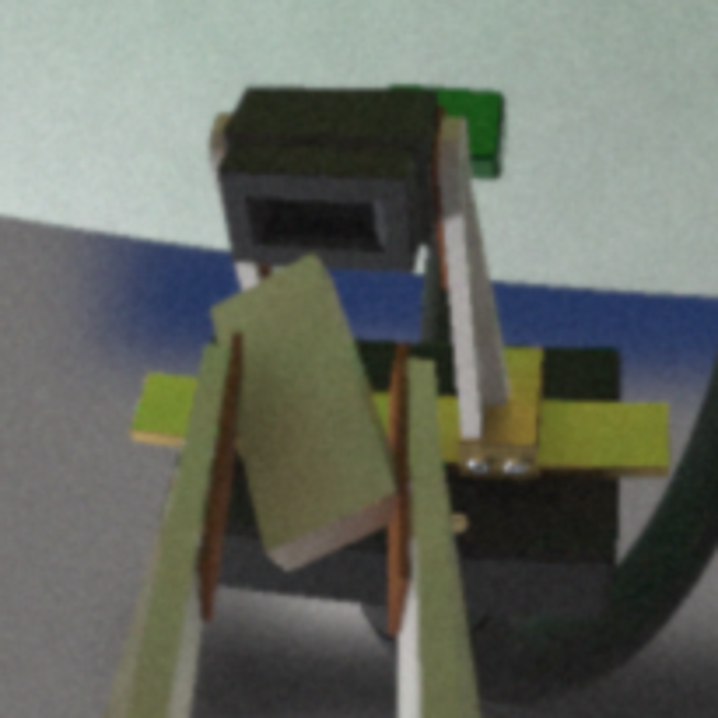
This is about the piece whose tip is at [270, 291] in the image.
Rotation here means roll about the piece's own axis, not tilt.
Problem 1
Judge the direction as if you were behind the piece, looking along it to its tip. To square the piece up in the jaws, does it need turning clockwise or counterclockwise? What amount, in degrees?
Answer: clockwise, 31 degrees

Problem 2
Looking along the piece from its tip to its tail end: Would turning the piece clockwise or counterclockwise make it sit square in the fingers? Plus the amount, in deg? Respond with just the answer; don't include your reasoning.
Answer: counterclockwise, 31 degrees

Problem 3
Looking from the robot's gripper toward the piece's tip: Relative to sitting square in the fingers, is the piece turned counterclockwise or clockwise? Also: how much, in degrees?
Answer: counterclockwise, 31 degrees
